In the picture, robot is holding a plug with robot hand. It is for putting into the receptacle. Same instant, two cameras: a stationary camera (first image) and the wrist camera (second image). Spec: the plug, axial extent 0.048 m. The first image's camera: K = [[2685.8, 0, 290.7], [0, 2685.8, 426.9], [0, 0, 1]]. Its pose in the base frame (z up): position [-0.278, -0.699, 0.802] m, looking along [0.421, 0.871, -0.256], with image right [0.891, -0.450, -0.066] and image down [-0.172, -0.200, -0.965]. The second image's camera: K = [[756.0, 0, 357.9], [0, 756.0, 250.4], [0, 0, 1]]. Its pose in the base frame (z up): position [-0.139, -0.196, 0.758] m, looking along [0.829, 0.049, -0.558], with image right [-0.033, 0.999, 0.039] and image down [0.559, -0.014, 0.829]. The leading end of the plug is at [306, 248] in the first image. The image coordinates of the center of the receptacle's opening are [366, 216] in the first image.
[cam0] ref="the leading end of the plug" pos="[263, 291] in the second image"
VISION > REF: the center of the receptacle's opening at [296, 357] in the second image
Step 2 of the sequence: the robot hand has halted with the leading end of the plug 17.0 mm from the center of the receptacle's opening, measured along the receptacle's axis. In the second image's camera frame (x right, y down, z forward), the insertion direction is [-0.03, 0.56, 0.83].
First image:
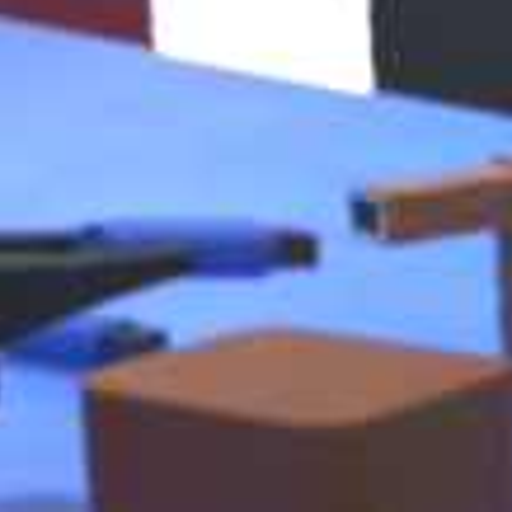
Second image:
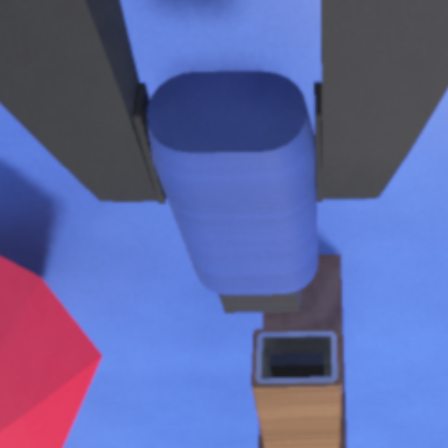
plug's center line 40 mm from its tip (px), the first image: [130, 249]
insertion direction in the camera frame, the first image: [0.89, -0.17, 0.42]
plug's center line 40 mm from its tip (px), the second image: [235, 153]
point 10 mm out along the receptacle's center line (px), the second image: [294, 330]
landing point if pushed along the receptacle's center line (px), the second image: [269, 339]
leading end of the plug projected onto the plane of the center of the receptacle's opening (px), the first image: [378, 236]

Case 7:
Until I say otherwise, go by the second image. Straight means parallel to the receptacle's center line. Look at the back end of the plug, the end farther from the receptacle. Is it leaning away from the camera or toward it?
Toward it

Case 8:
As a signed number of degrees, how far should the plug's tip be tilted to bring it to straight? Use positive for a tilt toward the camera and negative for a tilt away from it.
+8°

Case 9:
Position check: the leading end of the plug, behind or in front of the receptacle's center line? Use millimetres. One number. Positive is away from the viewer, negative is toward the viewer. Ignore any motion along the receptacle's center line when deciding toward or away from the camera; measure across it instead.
+4

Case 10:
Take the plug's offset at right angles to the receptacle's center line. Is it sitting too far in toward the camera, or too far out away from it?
Too far out away from it

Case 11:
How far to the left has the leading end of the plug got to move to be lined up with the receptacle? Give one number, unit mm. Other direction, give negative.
-4

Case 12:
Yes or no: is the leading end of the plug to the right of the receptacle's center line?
no

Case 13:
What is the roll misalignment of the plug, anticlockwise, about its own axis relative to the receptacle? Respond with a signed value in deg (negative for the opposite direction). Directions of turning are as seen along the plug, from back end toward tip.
0

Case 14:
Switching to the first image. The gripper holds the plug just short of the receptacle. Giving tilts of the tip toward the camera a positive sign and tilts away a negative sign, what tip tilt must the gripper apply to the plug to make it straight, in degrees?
+2°
